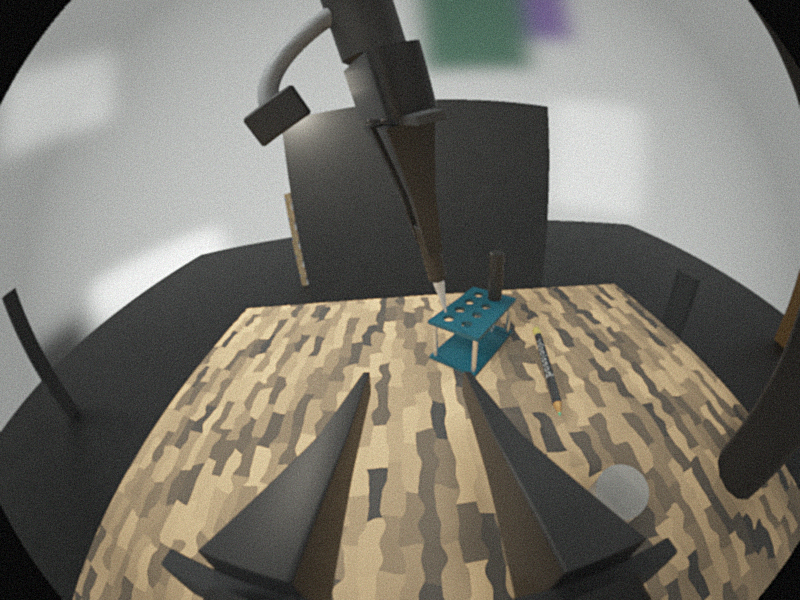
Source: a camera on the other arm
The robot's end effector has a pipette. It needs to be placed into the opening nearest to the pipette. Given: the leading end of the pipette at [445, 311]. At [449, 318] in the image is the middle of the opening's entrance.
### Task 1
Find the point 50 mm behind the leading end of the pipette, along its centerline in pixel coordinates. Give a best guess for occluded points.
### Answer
[437, 275]
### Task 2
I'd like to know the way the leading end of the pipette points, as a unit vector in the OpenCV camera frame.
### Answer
[0.25, 0.70, 0.68]
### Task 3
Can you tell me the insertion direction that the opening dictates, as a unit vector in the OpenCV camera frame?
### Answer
[0.07, 0.88, 0.47]
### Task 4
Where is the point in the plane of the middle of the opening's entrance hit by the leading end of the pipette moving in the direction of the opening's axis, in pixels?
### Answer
[445, 318]
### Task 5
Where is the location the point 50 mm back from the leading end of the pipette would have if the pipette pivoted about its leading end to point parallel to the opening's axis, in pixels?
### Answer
[444, 266]
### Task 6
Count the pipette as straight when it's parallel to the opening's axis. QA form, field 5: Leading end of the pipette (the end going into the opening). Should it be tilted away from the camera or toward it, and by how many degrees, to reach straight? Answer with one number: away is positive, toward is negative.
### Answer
-17°
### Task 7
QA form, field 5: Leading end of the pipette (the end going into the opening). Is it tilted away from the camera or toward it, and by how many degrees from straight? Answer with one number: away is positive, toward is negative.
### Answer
17°
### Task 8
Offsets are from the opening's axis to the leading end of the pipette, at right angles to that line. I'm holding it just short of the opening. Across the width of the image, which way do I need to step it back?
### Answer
To the right.
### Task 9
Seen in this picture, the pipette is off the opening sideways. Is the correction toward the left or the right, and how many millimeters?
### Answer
Toward the right, 3 mm
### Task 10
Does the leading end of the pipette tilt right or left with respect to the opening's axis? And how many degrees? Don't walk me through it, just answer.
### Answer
right, 8°
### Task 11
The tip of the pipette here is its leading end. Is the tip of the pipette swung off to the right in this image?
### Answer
Yes.
